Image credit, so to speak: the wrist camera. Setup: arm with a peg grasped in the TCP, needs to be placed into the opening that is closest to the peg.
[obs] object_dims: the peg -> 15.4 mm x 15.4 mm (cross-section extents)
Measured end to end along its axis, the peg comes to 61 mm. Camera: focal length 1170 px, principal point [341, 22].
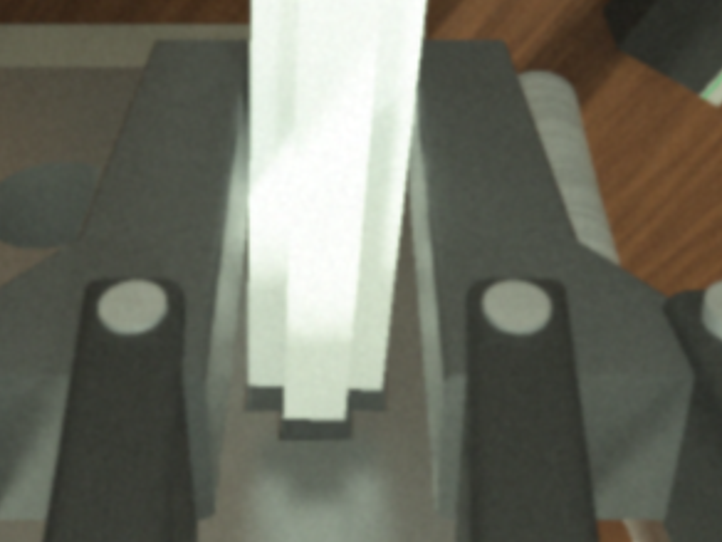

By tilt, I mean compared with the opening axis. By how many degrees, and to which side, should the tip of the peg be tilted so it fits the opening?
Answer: 3° to the right

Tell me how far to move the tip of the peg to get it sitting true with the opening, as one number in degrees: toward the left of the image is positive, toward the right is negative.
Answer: -3°

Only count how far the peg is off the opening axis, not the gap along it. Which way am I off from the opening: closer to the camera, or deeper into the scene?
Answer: Closer to the camera.

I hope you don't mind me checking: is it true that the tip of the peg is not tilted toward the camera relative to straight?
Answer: Yes

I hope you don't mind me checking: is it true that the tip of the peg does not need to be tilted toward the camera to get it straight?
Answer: No

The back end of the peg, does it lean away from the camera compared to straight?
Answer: No
